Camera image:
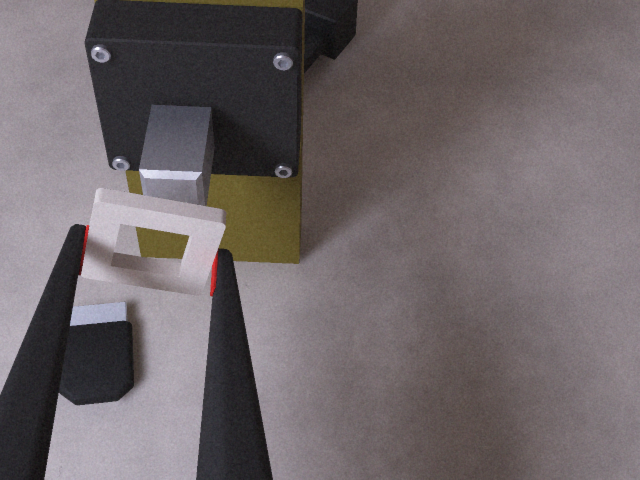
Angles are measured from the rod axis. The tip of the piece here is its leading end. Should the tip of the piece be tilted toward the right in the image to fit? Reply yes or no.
yes
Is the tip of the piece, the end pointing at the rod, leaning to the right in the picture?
No
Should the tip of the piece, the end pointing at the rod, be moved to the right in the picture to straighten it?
Yes
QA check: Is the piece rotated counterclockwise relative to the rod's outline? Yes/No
No
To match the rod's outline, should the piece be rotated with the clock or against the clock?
against
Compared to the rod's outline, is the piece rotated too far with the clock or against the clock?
with
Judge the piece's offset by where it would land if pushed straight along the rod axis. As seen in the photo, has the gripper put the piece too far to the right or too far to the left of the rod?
It has put it too far to the left.
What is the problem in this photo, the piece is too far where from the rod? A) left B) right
A
